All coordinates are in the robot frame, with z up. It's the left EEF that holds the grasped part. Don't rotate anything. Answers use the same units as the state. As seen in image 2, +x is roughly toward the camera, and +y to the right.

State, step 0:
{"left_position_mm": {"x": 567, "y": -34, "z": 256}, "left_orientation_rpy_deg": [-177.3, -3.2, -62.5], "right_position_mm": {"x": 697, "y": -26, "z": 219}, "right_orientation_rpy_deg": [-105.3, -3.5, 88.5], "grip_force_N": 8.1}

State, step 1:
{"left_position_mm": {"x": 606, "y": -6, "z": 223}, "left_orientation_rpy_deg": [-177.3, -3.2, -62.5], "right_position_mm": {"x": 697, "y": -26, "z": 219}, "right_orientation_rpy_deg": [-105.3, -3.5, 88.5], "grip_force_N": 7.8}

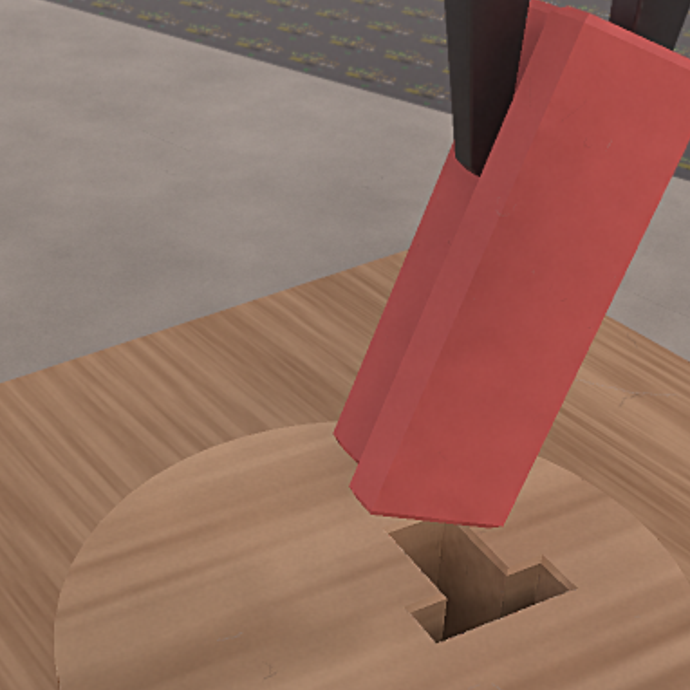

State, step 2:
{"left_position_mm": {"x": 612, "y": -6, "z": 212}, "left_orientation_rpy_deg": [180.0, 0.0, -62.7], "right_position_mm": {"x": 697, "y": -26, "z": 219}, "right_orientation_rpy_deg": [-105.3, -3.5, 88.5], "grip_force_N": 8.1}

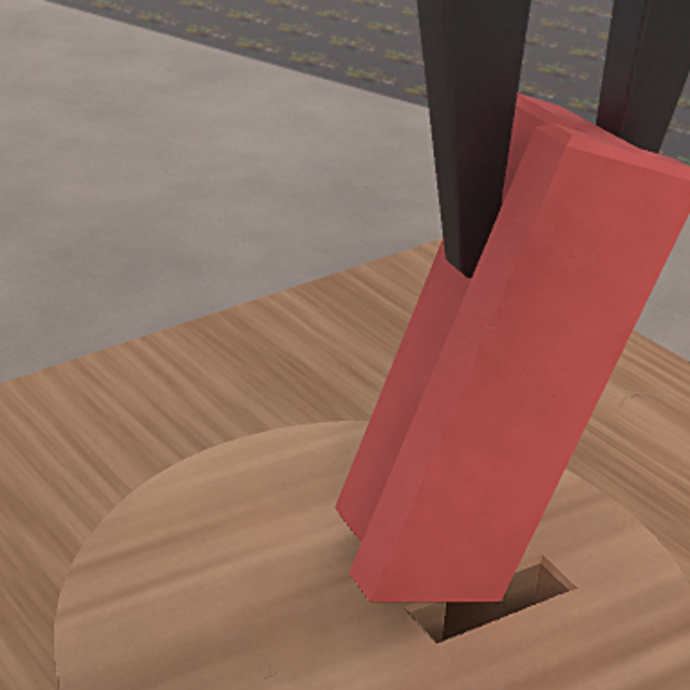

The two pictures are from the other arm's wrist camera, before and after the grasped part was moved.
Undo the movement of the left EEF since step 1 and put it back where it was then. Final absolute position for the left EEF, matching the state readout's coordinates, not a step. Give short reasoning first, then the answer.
Now at {"x": 612, "y": -6, "z": 212}
Move by {"x": -6, "y": 0, "z": 11}
x: 612 - 6 = 606
y: -6 + 0 = -6
z: 212 + 11 = 223
Answer: {"x": 606, "y": -6, "z": 223}
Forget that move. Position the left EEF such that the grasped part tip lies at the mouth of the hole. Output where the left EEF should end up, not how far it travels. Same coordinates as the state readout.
{"x": 608, "y": 4, "z": 208}
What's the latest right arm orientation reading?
[-105.3, -3.5, 88.5]
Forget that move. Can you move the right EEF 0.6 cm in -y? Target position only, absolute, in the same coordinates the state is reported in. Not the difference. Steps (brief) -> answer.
Now at {"x": 697, "y": -26, "z": 219}
Move by {"x": 0, "y": -6, "z": 0}
x: 697 + 0 = 697
y: -26 - 6 = -32
z: 219 + 0 = 219
Answer: {"x": 697, "y": -32, "z": 219}
